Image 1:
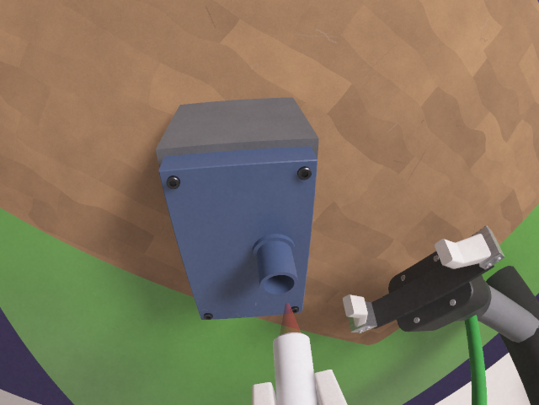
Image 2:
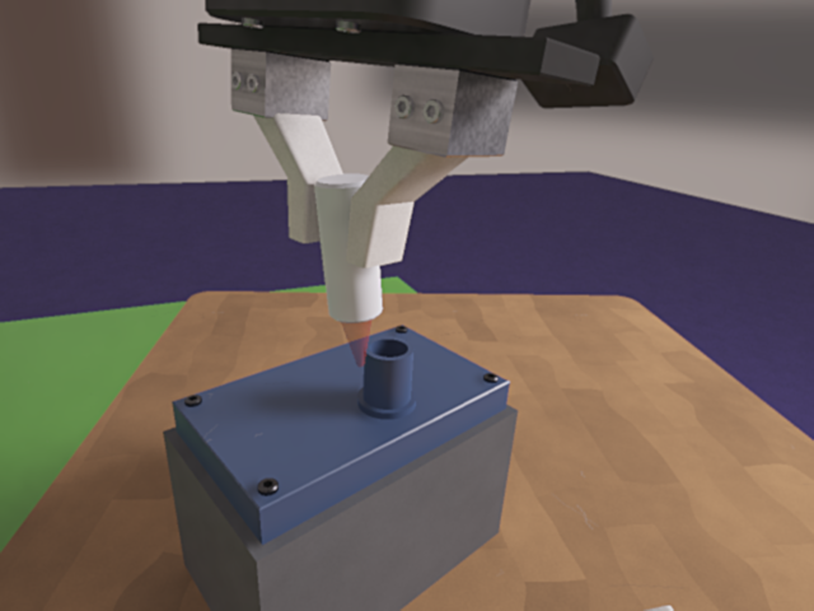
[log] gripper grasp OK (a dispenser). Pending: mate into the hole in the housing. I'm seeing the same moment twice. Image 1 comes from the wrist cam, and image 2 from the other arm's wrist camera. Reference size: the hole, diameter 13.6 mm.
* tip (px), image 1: [287, 304]
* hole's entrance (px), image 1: [279, 284]
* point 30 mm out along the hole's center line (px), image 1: [288, 344]
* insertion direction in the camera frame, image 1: [-0.10, -0.58, 0.81]
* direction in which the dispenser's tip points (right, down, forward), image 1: [-0.05, -0.65, 0.76]
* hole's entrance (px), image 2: [388, 347]
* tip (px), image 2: [360, 365]
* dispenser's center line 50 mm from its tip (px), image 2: [346, 212]
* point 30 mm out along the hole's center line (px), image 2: [392, 265]
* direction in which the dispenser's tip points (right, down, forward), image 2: [0.04, 0.91, 0.41]
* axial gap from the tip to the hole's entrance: 0.3 mm
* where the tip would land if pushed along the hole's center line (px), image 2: [360, 366]
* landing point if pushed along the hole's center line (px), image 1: [287, 303]

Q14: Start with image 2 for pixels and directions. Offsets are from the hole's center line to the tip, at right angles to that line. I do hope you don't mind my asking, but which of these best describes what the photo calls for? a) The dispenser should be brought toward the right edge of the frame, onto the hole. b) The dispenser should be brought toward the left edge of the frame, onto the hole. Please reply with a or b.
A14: a

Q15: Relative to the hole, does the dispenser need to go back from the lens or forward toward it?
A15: Back from the lens, 12.9 mm.
